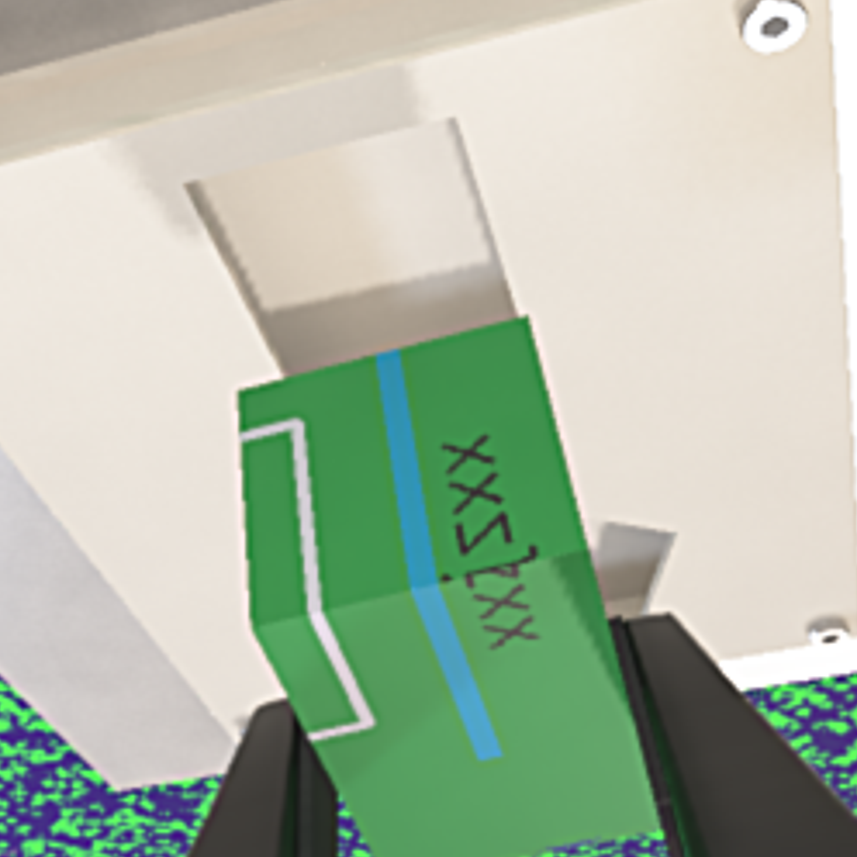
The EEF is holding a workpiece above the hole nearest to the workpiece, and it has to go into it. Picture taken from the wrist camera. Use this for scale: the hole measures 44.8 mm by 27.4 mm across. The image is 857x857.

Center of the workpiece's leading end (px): (436,508)
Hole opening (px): (377,297)
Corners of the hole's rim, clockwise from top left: (182,183), (456,116), (542,393), (315,440)
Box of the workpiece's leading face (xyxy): [236, 314, 604, 663]
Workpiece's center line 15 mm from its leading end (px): (458,637)
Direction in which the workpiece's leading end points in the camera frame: [-0.08, -0.70, 0.71]
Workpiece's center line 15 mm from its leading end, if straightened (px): (450,649)
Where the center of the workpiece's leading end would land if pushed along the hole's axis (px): (414,287)
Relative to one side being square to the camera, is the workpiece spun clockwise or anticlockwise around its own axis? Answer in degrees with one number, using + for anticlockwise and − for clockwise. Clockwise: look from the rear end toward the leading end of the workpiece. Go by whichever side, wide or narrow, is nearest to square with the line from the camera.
7
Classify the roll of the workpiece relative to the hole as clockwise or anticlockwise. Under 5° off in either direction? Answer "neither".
neither
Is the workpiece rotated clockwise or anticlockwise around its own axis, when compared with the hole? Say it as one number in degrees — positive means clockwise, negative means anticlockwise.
1
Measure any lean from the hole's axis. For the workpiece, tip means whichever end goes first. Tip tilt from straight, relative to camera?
7° away from the camera.
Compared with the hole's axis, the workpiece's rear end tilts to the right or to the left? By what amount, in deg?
3° right
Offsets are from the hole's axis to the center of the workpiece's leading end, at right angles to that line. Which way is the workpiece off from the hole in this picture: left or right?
right
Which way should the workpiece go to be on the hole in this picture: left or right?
left
